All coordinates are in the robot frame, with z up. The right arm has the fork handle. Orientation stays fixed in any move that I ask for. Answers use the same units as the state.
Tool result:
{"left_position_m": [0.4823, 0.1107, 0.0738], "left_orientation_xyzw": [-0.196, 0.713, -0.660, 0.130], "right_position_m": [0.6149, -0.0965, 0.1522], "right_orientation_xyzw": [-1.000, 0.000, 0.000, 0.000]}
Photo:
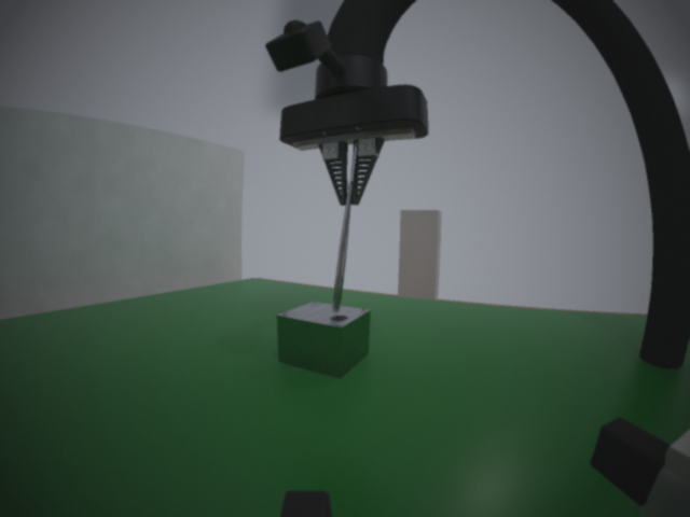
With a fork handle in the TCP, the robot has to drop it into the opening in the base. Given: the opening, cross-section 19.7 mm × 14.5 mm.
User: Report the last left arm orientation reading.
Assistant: [-0.196, 0.713, -0.660, 0.130]
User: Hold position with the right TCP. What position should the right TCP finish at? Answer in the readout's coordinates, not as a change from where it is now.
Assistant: [0.6149, -0.0965, 0.1522]
